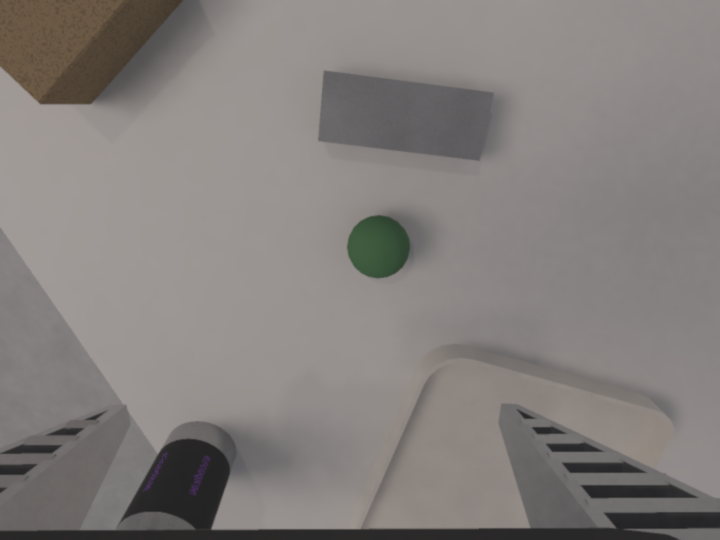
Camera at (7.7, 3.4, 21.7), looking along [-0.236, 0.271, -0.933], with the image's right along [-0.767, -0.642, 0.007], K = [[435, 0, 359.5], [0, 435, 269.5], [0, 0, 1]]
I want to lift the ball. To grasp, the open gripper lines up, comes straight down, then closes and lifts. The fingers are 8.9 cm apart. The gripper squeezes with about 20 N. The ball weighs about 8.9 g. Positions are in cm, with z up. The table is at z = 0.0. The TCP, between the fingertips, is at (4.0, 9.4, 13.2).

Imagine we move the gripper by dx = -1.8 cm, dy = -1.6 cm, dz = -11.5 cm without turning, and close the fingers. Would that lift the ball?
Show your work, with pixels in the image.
Open fingertips: (293, 254) and (476, 255)
Their height above the table: 1.7 cm
Way in: clear.
The fingers overlap it by 1.4 cm from their tips.
Width at the pads: 2.9 cm
Once gripped, the pads press on it about 15° from head-on.
Weight: about 8.9 g
Center of mass: (378, 246), 0.4 cm horizontally from the middle of where it's gripped
The pads can hold that.
Answer: Yes
